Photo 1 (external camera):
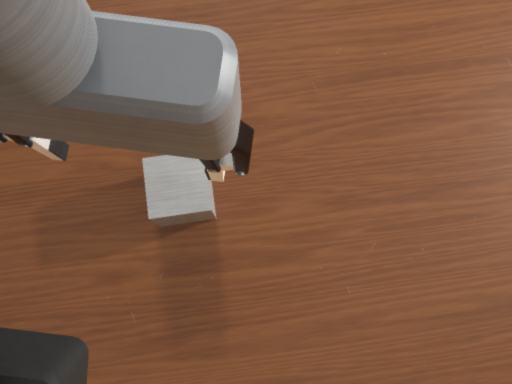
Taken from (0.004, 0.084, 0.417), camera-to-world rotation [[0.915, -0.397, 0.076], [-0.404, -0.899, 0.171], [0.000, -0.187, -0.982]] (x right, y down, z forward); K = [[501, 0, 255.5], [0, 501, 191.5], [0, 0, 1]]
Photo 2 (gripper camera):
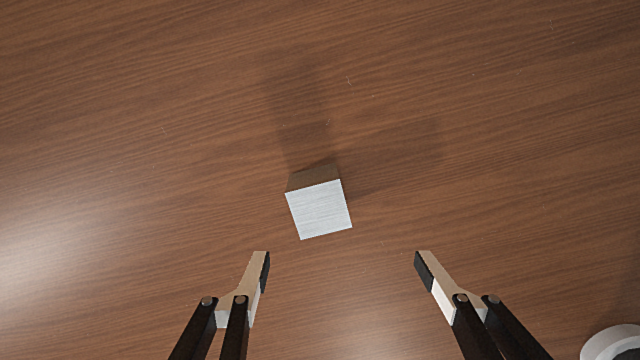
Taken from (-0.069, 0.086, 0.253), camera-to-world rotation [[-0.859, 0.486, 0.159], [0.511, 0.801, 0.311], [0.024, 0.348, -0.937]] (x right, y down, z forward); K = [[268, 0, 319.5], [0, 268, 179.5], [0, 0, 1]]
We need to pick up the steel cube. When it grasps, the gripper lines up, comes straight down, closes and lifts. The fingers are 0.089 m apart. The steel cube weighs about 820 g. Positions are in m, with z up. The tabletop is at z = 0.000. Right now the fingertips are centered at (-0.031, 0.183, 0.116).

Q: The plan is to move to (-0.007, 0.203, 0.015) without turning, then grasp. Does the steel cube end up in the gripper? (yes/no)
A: no

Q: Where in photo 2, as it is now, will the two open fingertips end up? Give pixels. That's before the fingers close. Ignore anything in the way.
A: (276, 220) and (365, 220)

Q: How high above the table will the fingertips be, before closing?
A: 0.015 m
